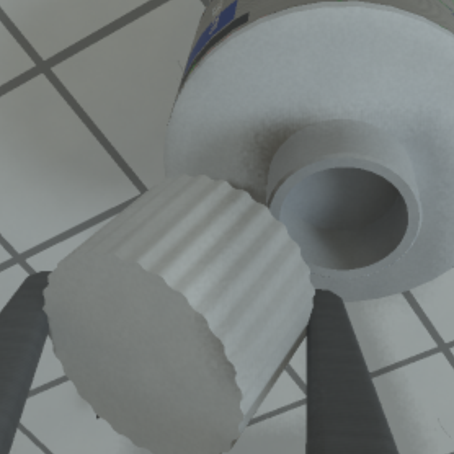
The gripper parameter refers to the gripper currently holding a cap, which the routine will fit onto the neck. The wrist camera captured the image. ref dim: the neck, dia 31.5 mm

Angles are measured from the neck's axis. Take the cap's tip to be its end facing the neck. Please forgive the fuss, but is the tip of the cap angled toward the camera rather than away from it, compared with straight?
No
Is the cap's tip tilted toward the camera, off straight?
No.
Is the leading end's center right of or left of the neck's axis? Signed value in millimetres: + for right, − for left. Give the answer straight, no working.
-23.6
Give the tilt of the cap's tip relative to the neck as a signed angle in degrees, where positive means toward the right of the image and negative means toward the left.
+26.4°
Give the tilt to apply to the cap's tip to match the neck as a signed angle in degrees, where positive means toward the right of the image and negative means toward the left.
-26.4°
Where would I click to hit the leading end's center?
[219, 269]
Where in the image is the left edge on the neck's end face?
[268, 218]
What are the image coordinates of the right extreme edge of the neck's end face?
[419, 222]
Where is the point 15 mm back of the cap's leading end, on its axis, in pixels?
[171, 321]
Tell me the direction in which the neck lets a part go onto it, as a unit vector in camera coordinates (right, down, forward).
[0.03, -0.42, 0.91]
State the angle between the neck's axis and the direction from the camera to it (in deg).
39.1
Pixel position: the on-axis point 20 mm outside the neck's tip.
[349, 294]
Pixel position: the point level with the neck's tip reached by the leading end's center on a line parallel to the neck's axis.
[226, 218]
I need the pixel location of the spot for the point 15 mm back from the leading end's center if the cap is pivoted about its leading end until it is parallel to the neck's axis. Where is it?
[210, 333]
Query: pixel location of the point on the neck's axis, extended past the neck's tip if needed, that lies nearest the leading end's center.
[348, 271]
